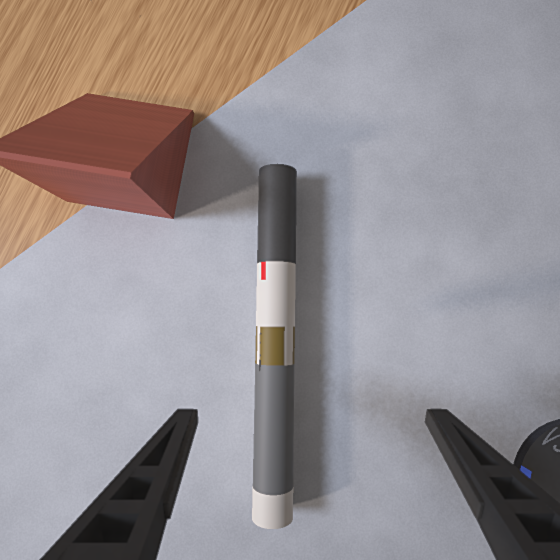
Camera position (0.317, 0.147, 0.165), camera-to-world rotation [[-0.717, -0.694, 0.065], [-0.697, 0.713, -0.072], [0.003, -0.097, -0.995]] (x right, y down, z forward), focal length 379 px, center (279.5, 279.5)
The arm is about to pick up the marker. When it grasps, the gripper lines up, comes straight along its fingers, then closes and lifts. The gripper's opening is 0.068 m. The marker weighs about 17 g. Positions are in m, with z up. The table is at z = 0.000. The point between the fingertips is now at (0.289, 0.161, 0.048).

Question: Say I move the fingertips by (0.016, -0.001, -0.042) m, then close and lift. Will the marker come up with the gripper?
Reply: Yes

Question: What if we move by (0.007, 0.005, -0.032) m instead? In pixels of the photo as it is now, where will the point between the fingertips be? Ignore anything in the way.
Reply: (282, 392)
